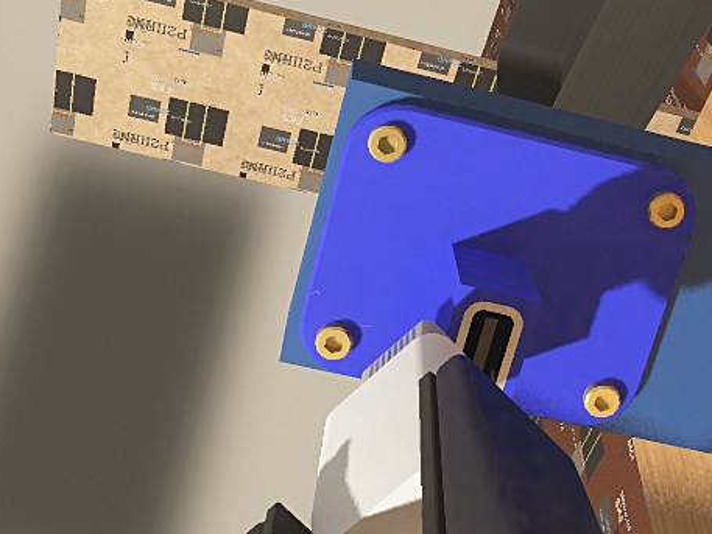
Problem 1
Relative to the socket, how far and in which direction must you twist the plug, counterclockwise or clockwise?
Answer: Twist it 31.9° counterclockwise.
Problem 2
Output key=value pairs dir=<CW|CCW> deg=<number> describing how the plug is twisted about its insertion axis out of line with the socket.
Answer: dir=CW deg=31.9
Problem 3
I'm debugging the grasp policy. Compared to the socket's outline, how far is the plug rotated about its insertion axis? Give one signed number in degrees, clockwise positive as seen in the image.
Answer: 31.9°
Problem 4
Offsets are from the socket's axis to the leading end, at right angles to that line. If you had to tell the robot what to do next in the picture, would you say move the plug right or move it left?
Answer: I'd say move it right.
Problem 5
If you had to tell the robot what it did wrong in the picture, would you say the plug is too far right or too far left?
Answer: I'd say it's too far left.
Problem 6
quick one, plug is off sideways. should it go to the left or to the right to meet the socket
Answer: to the right
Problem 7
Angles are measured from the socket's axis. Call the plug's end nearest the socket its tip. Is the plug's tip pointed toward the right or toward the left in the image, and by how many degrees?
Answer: Toward the right, 2.3°
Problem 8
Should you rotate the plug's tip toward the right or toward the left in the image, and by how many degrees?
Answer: Toward the left, 2.3°
